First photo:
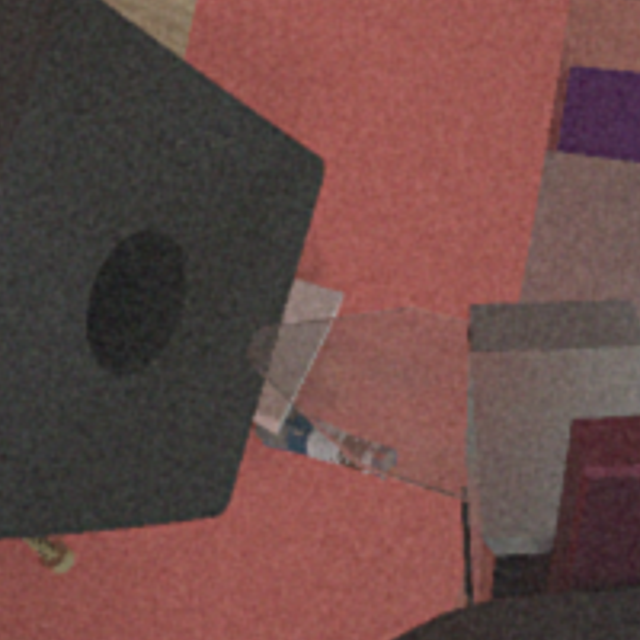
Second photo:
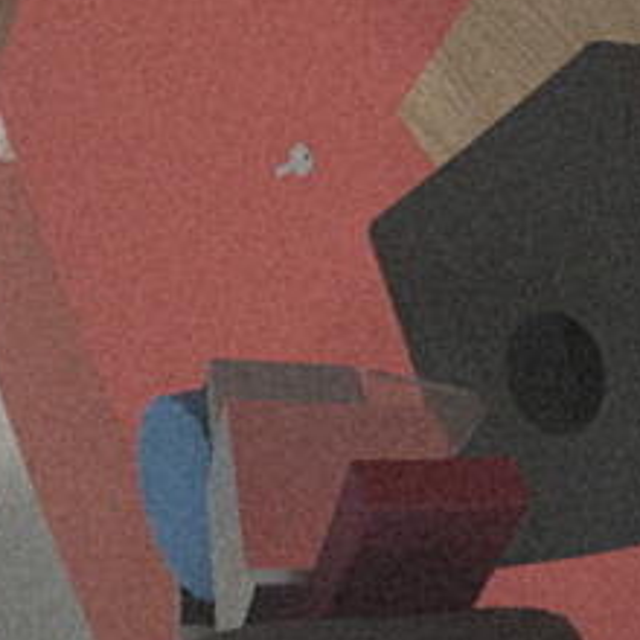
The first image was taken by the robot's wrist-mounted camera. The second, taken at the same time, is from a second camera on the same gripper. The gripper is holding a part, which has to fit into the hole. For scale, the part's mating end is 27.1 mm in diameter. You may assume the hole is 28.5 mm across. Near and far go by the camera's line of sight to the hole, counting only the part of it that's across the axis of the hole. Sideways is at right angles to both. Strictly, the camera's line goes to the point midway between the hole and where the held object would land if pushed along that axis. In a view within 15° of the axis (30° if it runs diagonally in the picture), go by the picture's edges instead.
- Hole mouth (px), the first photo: (139, 303)
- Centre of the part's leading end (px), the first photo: (259, 346)
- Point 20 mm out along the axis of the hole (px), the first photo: (227, 335)
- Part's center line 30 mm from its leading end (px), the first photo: (423, 398)
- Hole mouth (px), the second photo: (552, 374)
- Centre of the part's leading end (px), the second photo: (471, 407)
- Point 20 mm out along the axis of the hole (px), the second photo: (493, 397)
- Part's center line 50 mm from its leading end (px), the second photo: (256, 479)
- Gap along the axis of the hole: 27 mm
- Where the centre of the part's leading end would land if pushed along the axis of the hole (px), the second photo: (553, 376)
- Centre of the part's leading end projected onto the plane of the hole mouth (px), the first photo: (137, 302)
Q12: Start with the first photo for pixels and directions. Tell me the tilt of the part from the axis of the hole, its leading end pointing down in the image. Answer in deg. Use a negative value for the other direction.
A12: 0
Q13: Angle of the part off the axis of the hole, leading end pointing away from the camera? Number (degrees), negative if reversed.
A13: 1
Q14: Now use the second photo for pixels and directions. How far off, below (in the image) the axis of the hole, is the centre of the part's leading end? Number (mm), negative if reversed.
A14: 1
